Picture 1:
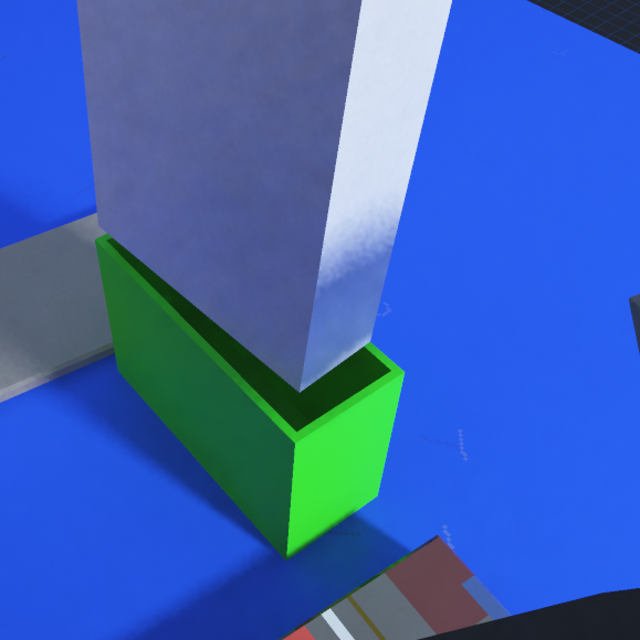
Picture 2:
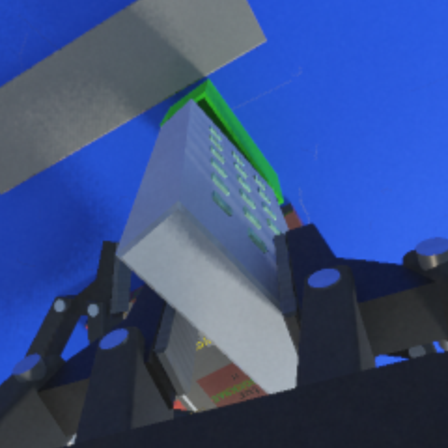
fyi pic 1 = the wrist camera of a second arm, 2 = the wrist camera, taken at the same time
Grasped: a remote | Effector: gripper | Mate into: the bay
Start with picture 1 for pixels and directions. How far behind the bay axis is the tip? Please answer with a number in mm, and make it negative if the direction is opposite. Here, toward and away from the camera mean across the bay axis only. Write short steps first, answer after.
Picture 1: tip at [227, 284], bay at [239, 301]
Picture 2: tip at [218, 158], bay at [223, 164]
Let g be the gap along the axis, d the offset away from picture 1's camera, and s the offset to the right in picture 1
s ≈ -1.7 mm
In picture 1 it looks 2.3 mm out along the axis: 0.69 g + 0.72 d + 0.01 s = 2.3
In picture 2 it looks -1.9 mm out along the axis: 0.29 g - 0.96 d - 0.04 s = -1.9
Solving: g = 0.9 mm, d = 2.3 mm
Final answer: 2.3
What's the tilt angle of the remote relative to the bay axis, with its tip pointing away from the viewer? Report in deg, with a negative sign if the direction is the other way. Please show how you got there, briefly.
Tip at [227, 284]
30 mm back along its center line: [237, 94]
If it were straight, that would be at [223, 97]
The difference has a component of 2.4 px away from the viewer
At about 5.06 px/mm, that's 2.4 / 5.06 = 0.5 mm
Its tail end leans asin(0.5 / 30) = 1° that way, so its tip points toward the viewer
Final answer: -1
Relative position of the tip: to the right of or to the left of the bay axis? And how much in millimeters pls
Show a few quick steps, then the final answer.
Tip at [227, 284], bay at [239, 301]
Gap along the axis ≈ 0.9 mm
Pushed straight in, it lands at [227, 289]
Its miss has a component of 11.9 px to the left
Scale that way ≈ 7.15 px/mm
Offset = 11.9 / 7.15 = 1.7 mm
Final answer: left, 1.7 mm
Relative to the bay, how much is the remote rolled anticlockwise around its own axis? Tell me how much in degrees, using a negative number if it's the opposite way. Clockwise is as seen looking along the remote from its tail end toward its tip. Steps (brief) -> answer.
Across its tip, its midline runs from [195, 304] to [258, 266]
Matched to the bay, that would run from [192, 302] to [260, 268]
So it's rolled about 5° anticlockwise
Final answer: 5
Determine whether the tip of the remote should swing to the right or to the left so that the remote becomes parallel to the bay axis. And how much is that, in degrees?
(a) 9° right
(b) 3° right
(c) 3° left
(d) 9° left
b
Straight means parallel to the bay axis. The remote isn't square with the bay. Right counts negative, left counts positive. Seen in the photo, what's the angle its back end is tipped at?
-3°
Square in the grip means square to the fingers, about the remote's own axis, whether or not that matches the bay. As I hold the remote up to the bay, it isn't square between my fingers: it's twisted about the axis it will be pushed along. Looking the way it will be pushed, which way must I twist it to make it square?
Clockwise
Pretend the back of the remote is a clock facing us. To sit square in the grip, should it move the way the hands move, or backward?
It should move the way the hands move, 21°.
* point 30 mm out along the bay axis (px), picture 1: [238, 116]
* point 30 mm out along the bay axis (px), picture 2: [221, 195]
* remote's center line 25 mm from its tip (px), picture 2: [221, 181]
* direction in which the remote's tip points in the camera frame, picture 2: [-0.05, -0.40, 0.92]
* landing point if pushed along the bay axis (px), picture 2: [218, 157]
